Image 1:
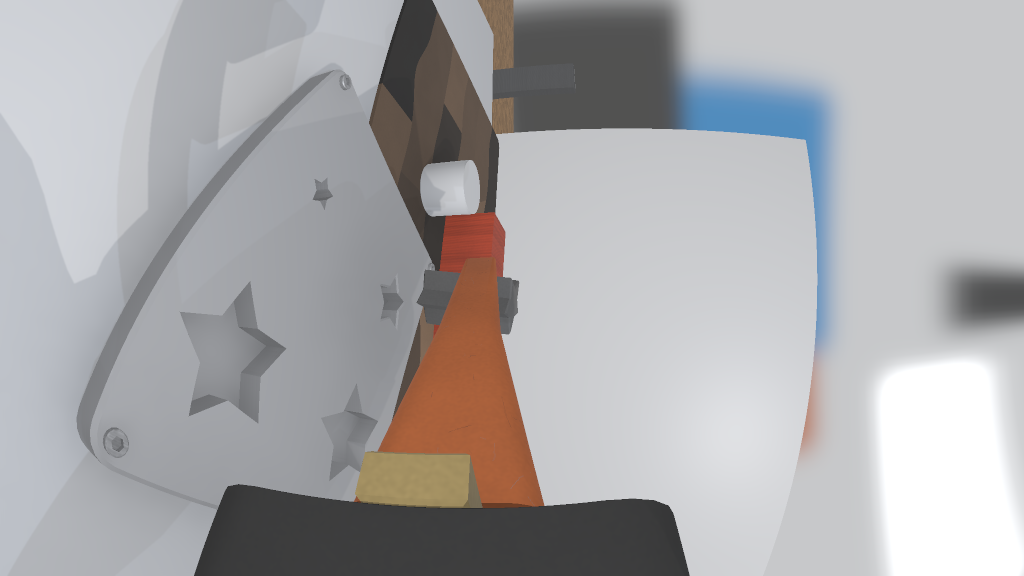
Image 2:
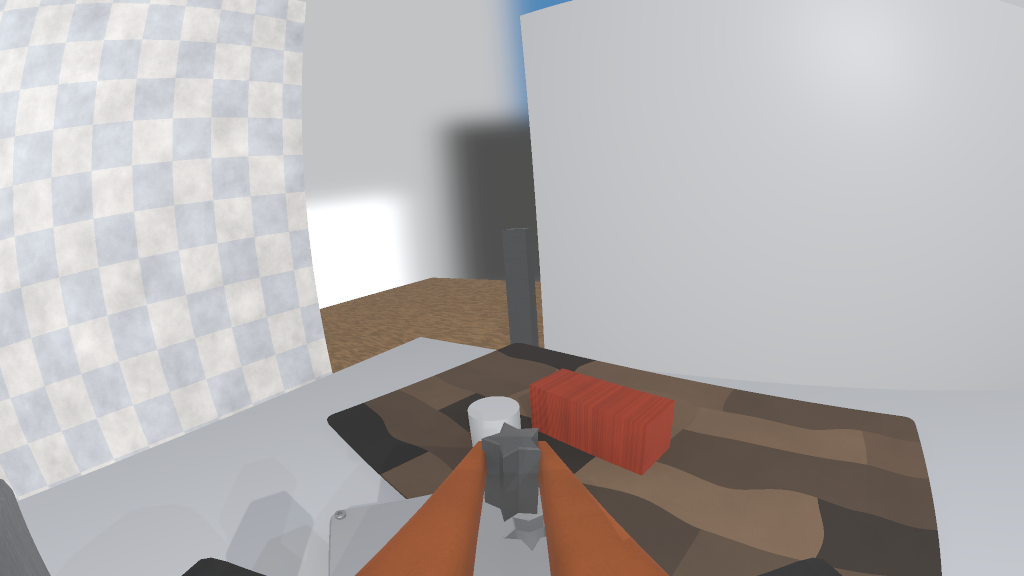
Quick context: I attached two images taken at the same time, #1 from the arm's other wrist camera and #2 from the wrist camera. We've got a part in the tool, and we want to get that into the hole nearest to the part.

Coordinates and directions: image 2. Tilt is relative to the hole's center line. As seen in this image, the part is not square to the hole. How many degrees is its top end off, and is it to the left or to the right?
4 degrees, to the right
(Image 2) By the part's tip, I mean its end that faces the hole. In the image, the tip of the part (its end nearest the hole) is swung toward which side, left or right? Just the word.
left
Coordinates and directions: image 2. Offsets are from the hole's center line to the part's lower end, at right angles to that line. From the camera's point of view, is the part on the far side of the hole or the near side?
The near side
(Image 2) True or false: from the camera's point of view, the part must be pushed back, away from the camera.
True
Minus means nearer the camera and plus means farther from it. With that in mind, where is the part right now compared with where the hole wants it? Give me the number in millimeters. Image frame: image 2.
-2 mm
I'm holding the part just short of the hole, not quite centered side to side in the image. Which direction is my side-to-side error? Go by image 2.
Leftward.
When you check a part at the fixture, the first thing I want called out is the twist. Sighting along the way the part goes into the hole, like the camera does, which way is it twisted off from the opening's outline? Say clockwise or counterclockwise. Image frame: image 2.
clockwise
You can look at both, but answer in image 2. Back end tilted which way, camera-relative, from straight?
Toward the camera.
